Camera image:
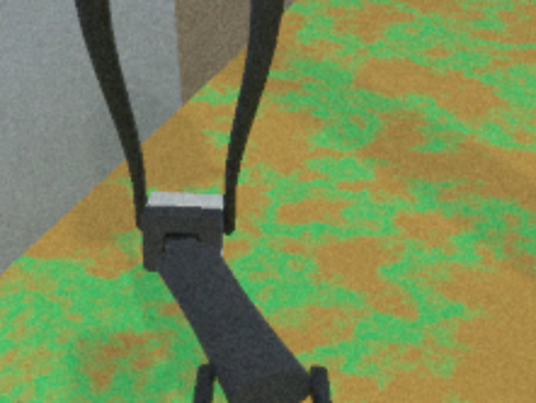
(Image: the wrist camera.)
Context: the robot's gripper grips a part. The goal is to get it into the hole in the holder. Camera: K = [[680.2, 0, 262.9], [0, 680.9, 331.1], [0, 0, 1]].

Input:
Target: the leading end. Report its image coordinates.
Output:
(180, 249)

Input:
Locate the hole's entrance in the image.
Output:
(181, 245)

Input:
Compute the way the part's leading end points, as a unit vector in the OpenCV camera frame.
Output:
[-0.36, -0.51, 0.78]

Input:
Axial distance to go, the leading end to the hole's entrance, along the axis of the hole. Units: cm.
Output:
1.21 cm

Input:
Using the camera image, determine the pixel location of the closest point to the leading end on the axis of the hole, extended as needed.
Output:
(177, 260)

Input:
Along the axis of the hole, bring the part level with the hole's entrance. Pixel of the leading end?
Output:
(184, 234)

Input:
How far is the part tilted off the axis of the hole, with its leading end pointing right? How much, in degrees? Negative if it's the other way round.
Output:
-21

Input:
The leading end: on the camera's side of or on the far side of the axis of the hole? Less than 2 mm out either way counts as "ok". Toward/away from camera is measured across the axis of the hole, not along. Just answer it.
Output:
camera's side

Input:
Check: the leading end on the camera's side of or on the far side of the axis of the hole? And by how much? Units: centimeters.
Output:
camera's side, 0.45 cm

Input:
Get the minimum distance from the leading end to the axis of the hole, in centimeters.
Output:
0.45 cm
